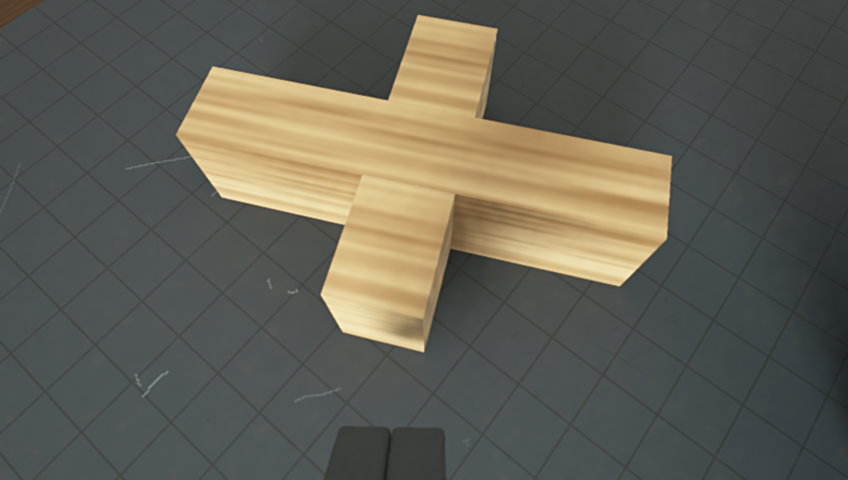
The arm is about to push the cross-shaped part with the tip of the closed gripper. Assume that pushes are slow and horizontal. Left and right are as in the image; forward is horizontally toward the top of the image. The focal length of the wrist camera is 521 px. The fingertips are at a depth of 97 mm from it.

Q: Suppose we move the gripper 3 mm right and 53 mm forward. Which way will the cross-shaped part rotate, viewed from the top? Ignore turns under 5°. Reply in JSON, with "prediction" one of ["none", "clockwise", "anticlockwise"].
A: {"prediction": "none"}

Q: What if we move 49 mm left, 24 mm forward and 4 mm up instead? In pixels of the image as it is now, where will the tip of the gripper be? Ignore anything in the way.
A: (149, 314)

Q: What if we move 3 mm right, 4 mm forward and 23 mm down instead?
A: (413, 430)
